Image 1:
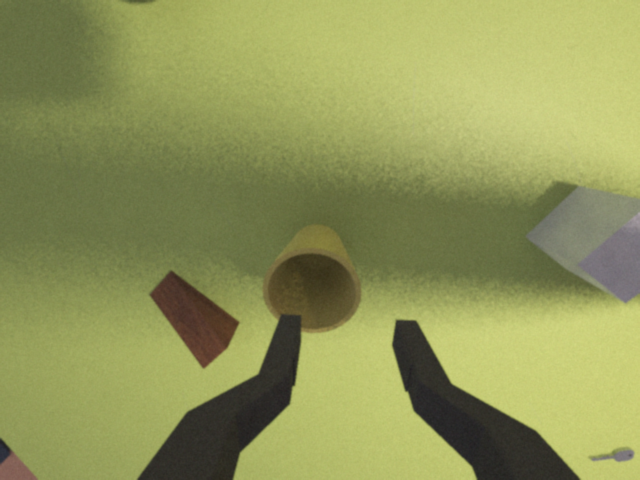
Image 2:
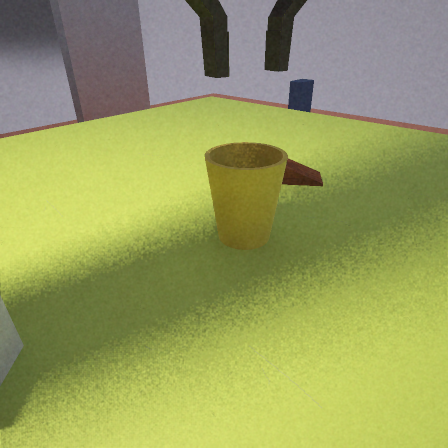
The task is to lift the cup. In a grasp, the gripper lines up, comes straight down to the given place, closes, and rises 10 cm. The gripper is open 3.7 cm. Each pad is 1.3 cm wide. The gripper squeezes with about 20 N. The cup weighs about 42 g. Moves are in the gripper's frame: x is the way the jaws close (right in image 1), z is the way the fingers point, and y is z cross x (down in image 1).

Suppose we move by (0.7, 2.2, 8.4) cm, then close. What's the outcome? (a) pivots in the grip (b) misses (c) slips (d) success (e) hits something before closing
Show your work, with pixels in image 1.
Open fingertips: (323, 275) and (374, 277)
Their height above the table: 5.0 cm
Way in: clear.
The fingers overlap it by 2.3 cm from their tips.
Width at the pads: 0.5 cm
Once gripped, the pads press on it about 15° from head-on.
Weight: about 42 g
Center of mass: (315, 266), 2.8 cm horizontally from the middle of where it's gripped
The pads can hold that.
Answer: d

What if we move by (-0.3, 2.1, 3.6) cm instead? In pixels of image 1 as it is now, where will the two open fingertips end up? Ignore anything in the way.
(302, 316) and (369, 319)

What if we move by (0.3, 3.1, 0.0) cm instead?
(307, 385) and (390, 389)

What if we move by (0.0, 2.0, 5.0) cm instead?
(309, 299) and (371, 302)

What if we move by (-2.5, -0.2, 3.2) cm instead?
(259, 281) and (331, 284)

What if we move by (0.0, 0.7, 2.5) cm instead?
(306, 306) and (381, 309)

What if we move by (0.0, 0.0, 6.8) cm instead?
(312, 256) and (370, 258)

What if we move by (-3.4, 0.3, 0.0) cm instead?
(218, 329) and (308, 333)

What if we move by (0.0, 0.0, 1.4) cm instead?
(304, 306) and (386, 310)
